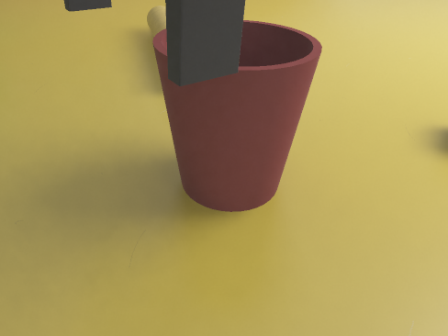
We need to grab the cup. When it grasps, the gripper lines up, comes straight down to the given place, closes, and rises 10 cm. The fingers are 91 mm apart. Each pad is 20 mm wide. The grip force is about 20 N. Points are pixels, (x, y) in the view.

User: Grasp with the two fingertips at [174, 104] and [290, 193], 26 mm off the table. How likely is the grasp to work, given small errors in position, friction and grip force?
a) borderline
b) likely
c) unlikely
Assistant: b
